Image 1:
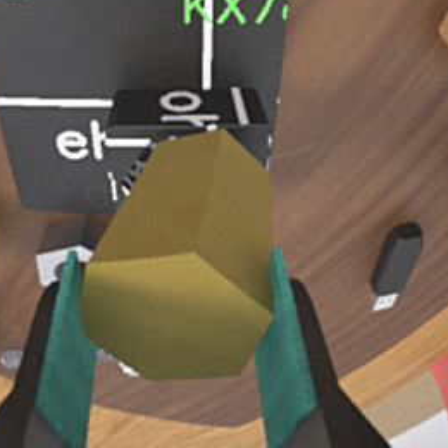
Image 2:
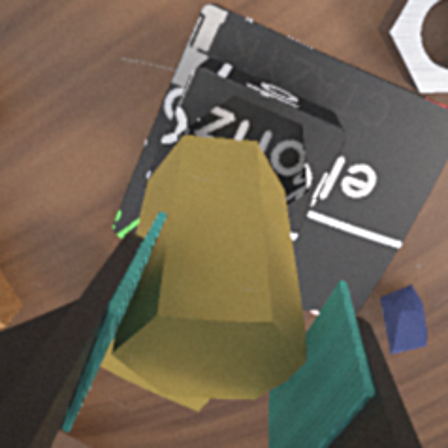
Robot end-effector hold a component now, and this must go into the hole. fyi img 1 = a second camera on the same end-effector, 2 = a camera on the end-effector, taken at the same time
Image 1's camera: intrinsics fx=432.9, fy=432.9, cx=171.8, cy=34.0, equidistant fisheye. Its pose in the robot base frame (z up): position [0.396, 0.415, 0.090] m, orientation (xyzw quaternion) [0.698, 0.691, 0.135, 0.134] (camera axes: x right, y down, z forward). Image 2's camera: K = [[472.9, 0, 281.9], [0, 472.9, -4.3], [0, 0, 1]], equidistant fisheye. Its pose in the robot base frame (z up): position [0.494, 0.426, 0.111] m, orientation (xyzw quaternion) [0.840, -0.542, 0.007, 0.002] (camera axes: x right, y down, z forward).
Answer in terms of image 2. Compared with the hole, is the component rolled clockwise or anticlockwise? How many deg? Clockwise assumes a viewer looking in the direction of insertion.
Anticlockwise, 18°

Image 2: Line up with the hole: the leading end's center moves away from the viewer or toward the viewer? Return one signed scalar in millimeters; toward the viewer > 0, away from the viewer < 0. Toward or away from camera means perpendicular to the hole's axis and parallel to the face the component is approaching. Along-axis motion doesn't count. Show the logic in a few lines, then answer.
Image 2: leading end at (216, 186), hole at (242, 164)
Image 1: leading end at (205, 186), hole at (188, 183)
Let g be the gap along the axis, d the offset away from image 2's camera, and s the offset to the right in image 2
s ≈ -4.0 mm
In image 2 it looks 5.3 mm out along the axis: 0.35 g + 0.94 d + 0.05 s = 5.3
In image 1 it looks 0.9 mm out along the axis: 0.67 g - 0.74 d + 0.09 s = 0.9
Solving: g = 5.9 mm, d = 3.6 mm
So: 3.6

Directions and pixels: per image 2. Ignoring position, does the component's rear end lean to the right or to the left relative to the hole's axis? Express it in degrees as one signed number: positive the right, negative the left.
8

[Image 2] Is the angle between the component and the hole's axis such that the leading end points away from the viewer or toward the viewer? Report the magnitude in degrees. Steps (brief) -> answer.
If it were straight, the component would be seen about 24° from end-on
It's seen about 40° from end-on
Its rear end leans 40 - 24 = 16° away from the viewer, so its leading end points toward the viewer
So: Toward, 16°
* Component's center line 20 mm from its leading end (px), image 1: (191, 242)
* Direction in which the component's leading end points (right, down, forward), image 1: [0.19, -0.14, 0.97]
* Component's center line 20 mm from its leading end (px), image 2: (213, 262)
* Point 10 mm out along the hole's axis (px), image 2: (239, 182)
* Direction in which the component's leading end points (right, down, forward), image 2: [-0.09, -0.28, 0.95]
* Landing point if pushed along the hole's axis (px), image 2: (219, 175)
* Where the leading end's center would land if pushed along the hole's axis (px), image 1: (203, 168)

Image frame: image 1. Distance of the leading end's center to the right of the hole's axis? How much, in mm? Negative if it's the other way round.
3.6

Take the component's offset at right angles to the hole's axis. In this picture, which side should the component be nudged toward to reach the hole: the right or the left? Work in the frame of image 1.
It should be nudged toward the left.
